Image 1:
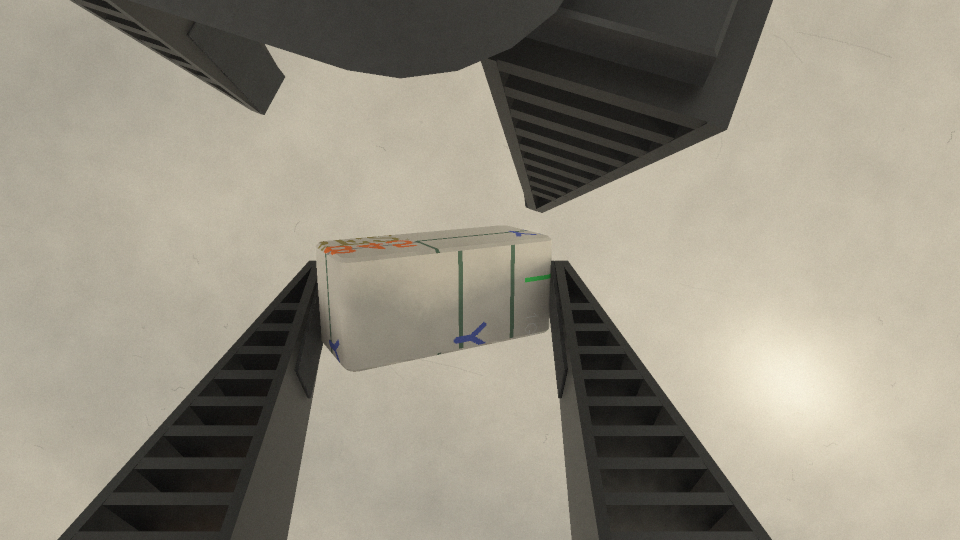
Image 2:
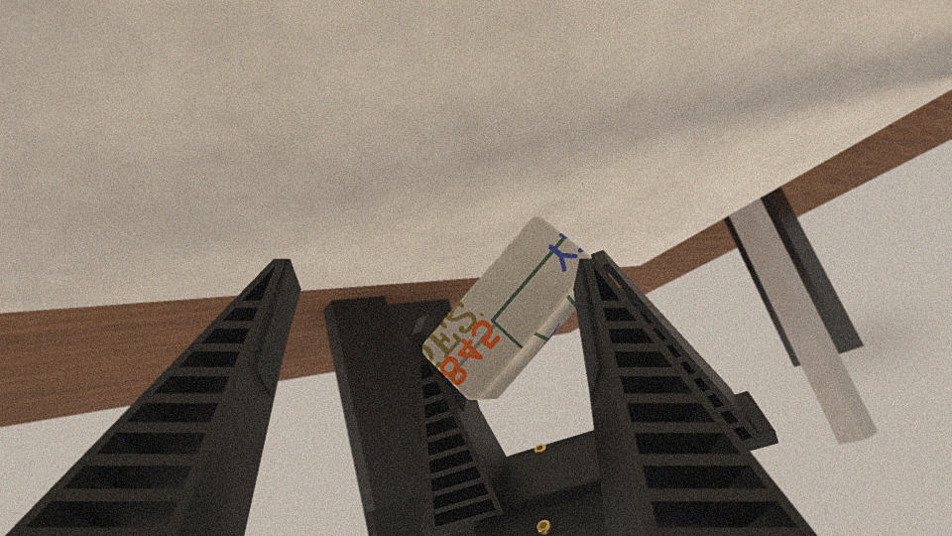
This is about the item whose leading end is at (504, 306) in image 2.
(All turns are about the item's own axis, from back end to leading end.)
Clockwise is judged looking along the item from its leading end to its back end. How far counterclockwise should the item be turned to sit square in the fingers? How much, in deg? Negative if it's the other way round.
-29.7
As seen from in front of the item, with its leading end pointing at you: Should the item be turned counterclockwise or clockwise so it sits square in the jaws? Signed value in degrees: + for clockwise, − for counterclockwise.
29.7
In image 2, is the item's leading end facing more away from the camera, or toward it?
toward
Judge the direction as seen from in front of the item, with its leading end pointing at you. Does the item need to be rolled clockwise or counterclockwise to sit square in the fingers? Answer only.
clockwise
